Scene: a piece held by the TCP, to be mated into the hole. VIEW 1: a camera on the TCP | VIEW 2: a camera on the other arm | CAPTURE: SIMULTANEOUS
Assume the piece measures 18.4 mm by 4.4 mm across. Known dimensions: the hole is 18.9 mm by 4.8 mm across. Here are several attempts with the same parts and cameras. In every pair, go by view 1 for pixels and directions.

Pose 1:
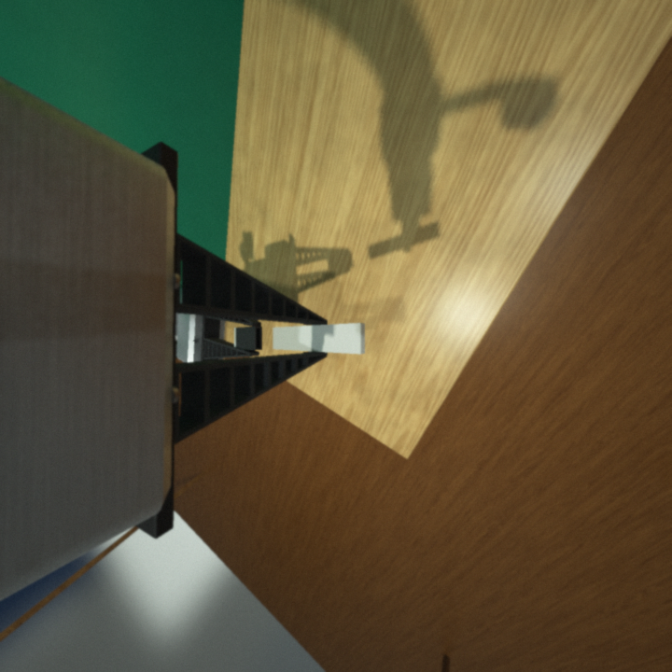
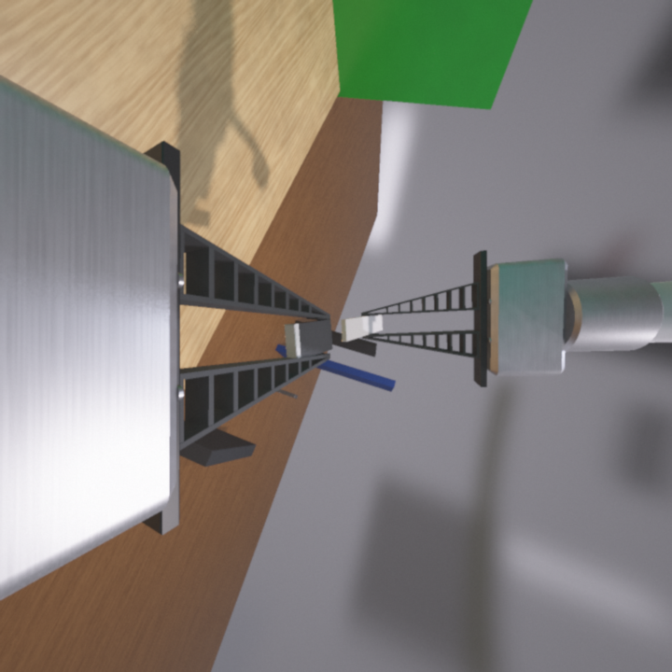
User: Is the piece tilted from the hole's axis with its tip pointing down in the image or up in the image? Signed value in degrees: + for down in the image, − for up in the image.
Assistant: 0.0
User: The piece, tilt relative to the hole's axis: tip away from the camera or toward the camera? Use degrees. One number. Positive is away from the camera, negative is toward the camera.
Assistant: 0.0
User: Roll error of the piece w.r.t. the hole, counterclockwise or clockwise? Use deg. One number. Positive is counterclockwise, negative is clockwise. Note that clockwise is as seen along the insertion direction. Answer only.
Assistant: 0.0
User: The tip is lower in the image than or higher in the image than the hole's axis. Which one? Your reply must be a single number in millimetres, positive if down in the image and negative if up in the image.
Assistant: 0
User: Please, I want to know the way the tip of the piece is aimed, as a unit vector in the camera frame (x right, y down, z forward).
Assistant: [-0.72, 0.01, 0.69]

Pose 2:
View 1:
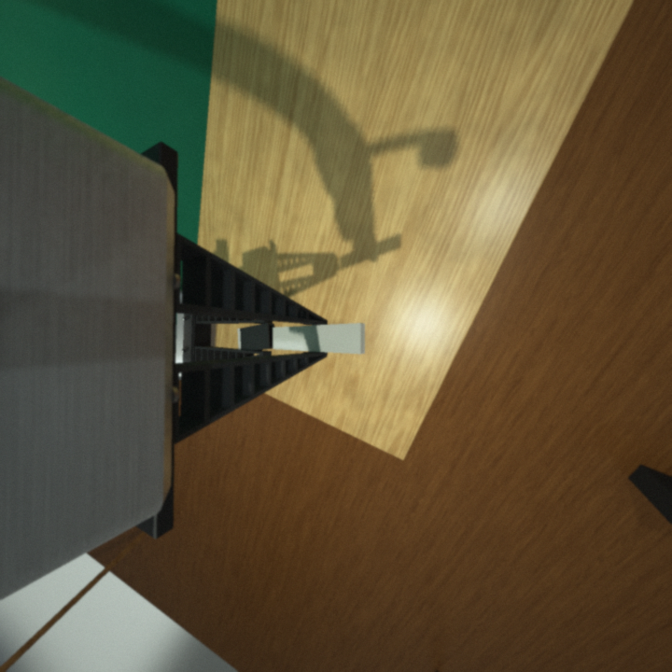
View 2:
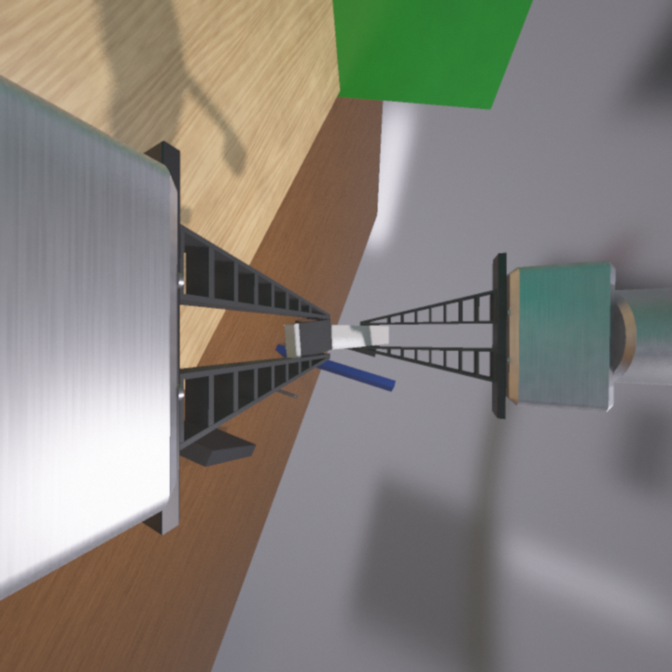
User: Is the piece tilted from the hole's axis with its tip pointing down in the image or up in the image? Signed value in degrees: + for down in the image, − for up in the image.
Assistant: -4.4
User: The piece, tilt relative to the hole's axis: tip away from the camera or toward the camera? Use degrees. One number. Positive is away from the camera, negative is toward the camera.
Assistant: 9.9
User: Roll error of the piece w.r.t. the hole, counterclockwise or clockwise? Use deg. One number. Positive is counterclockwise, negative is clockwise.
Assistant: 0.0
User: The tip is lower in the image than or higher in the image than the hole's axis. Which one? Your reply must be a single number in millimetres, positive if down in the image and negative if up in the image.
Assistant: 3
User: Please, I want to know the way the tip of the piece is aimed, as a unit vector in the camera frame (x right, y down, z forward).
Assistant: [-0.72, 0.01, 0.69]

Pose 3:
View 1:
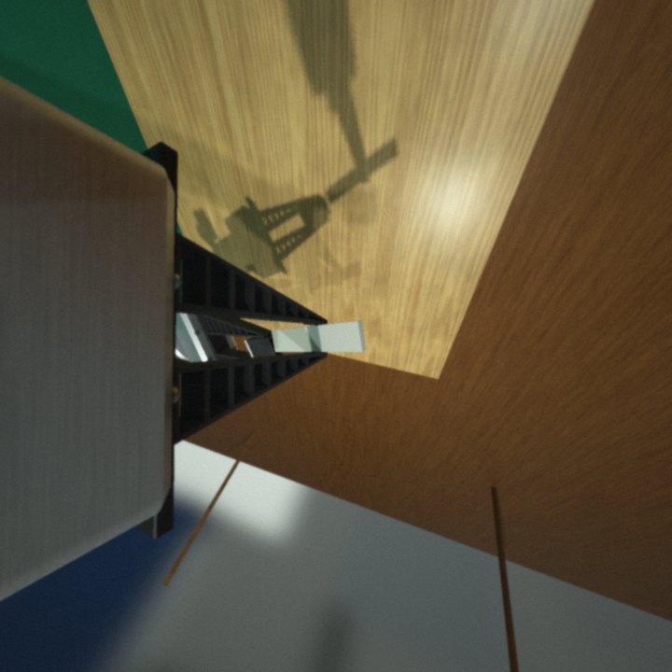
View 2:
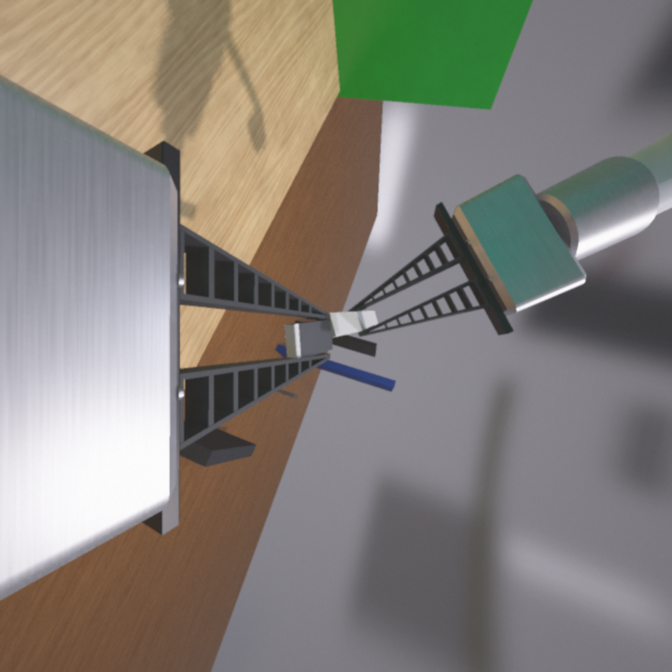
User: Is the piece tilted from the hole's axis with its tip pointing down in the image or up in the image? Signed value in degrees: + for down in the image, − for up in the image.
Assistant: -1.2
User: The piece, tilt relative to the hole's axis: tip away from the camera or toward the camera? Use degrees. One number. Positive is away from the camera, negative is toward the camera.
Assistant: 0.2
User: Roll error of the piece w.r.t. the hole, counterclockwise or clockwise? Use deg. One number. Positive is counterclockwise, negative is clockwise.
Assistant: -14.0
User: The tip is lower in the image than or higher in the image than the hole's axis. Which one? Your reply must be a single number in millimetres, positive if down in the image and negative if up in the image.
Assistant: -6
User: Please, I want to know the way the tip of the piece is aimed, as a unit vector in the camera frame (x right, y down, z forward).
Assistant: [-0.72, 0.05, 0.70]

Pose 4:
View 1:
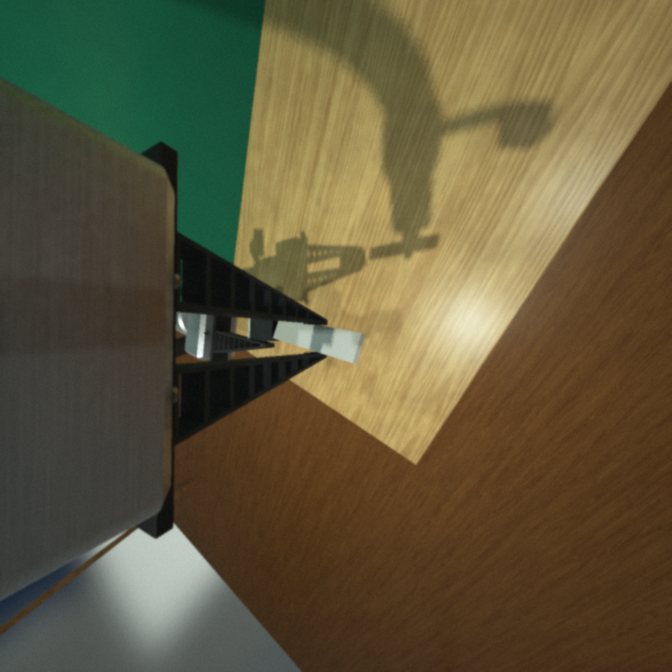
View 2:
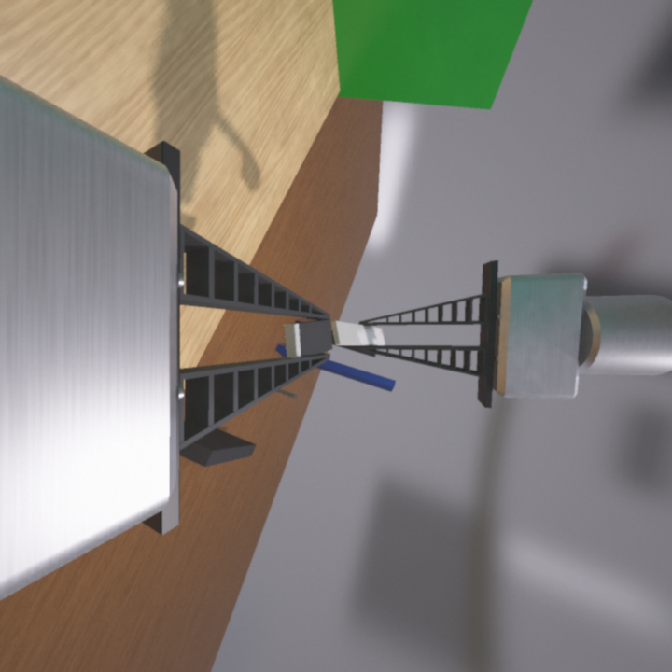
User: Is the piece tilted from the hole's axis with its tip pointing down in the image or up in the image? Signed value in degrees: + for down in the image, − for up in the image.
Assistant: -8.5
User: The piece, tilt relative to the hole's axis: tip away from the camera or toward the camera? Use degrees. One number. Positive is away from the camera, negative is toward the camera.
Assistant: 3.9
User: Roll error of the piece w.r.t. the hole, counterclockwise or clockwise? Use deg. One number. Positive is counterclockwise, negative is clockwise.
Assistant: -13.1
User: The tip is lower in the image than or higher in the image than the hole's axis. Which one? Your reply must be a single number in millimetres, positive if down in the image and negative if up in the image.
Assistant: 0
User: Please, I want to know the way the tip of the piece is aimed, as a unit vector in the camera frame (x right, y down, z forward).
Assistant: [-0.67, -0.14, 0.72]

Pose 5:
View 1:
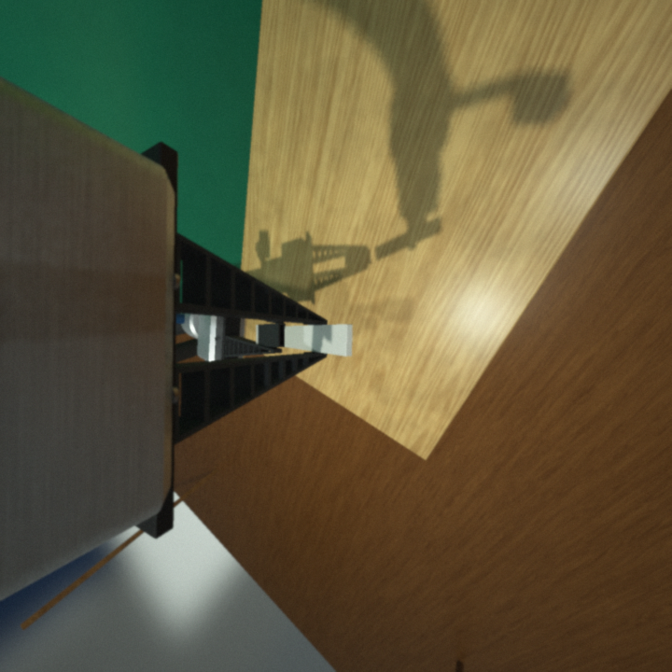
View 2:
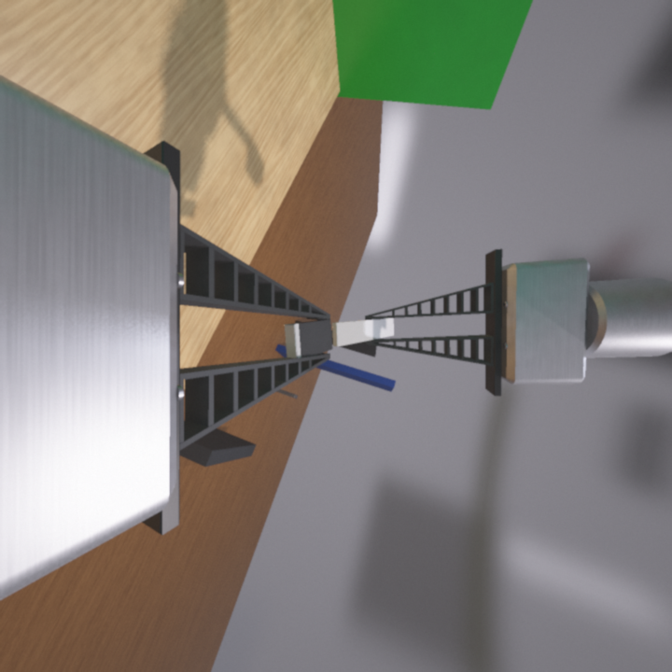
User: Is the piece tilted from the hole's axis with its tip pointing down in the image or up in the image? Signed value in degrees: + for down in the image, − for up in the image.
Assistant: -1.3
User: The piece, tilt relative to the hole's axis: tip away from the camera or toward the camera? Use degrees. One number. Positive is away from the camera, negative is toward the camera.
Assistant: 11.0
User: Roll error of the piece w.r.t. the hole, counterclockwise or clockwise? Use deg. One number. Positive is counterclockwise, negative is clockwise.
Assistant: 0.0
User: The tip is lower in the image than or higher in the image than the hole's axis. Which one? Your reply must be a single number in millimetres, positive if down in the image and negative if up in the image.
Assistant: 1
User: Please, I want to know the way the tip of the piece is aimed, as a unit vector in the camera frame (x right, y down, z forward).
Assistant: [-0.55, -0.02, 0.84]
